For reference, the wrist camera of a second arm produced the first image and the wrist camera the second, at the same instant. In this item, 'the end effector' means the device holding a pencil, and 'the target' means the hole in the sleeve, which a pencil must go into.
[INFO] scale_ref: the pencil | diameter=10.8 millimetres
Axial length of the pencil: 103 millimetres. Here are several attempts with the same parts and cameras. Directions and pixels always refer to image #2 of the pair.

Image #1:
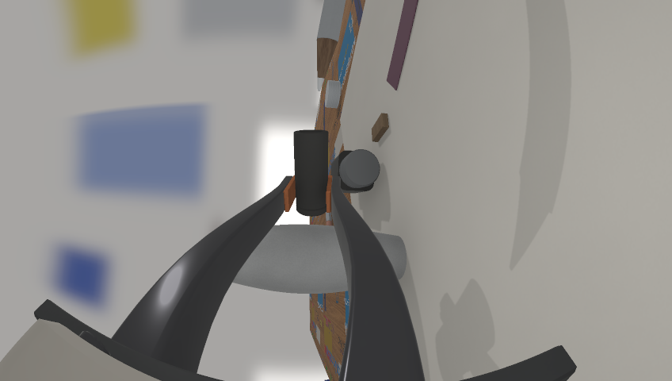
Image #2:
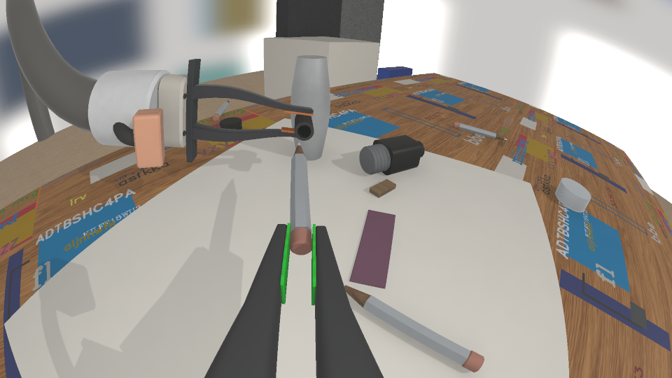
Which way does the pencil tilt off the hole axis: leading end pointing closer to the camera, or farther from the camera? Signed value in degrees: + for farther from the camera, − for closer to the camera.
-8

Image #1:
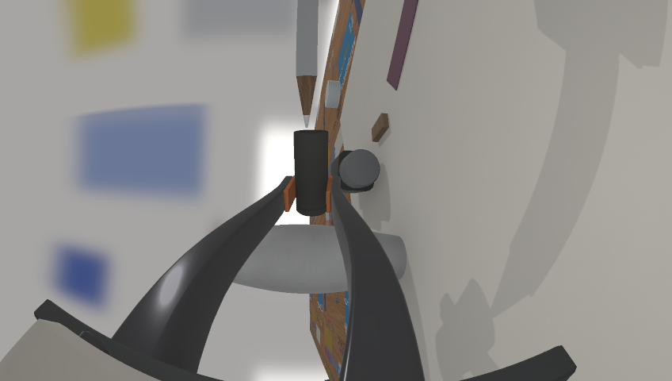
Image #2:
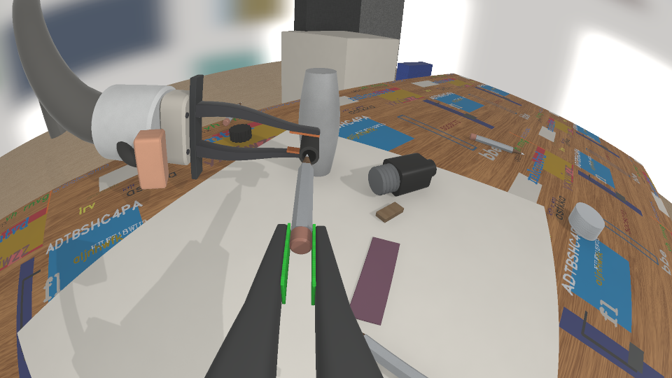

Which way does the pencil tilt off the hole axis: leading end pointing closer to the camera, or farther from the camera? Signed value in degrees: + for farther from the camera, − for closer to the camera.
0

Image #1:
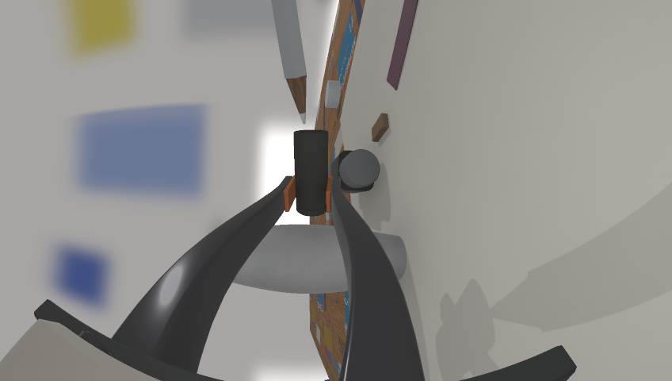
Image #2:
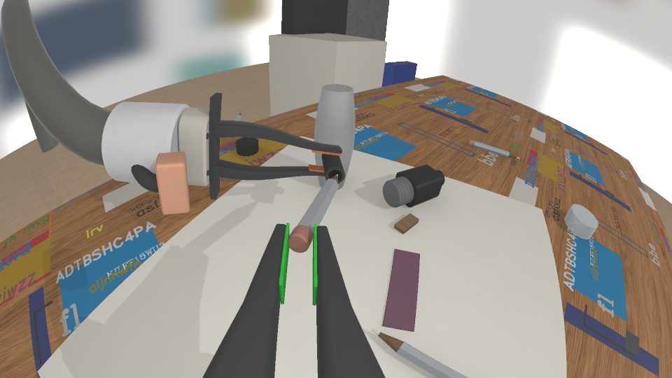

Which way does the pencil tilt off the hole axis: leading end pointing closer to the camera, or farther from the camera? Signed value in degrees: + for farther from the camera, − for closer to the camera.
14

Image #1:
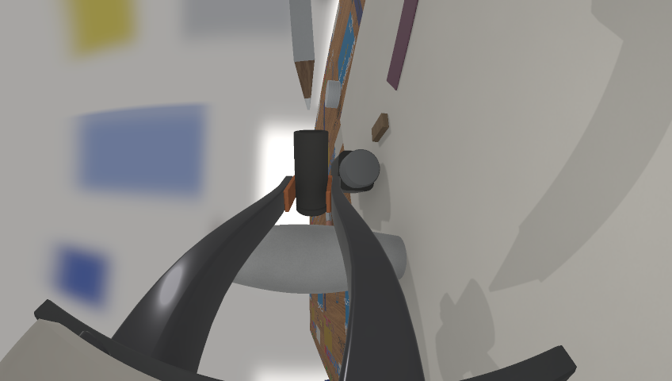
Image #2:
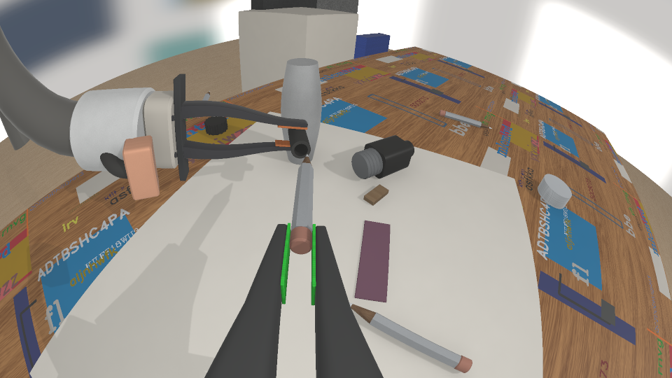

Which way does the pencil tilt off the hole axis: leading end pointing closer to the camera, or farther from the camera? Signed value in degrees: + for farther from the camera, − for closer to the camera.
7

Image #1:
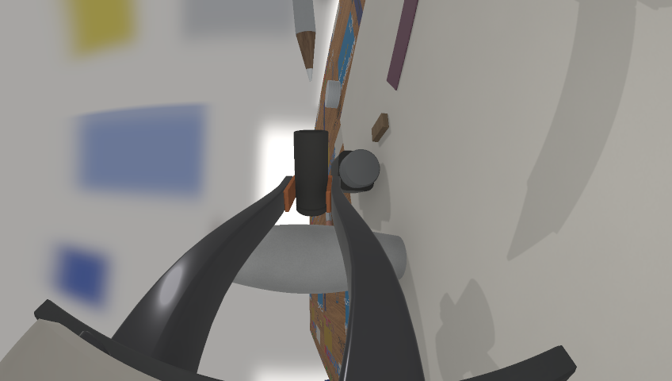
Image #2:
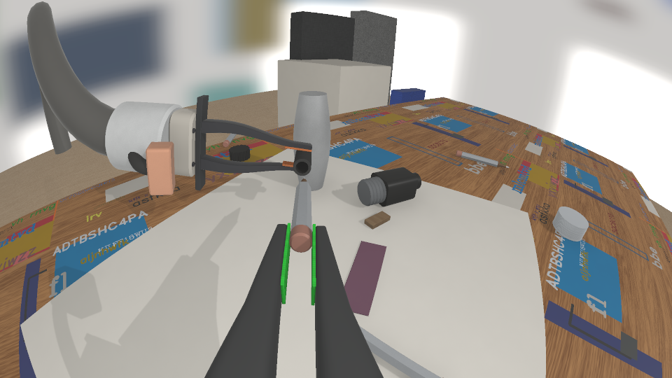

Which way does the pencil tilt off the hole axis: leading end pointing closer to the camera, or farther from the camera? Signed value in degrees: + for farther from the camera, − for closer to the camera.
6

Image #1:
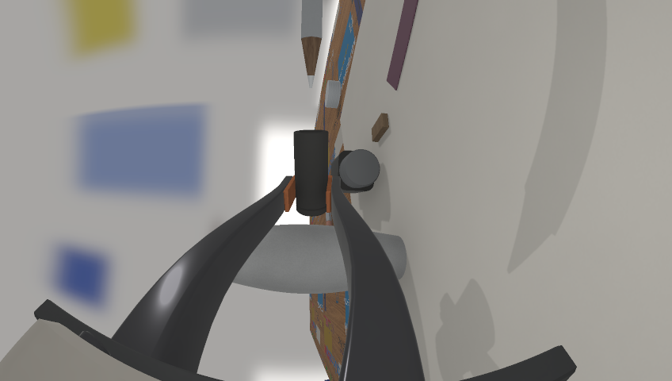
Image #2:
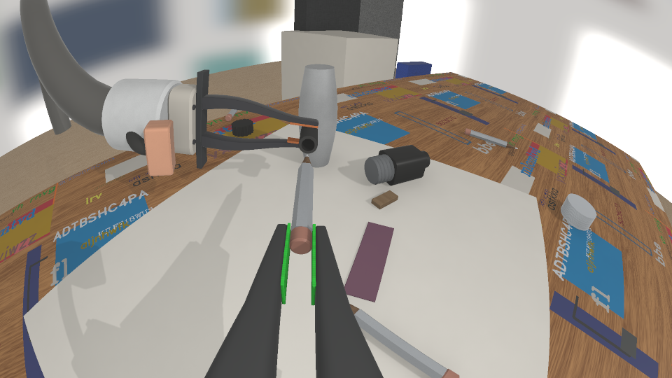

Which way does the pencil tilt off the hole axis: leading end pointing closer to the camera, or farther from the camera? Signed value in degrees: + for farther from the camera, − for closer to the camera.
0
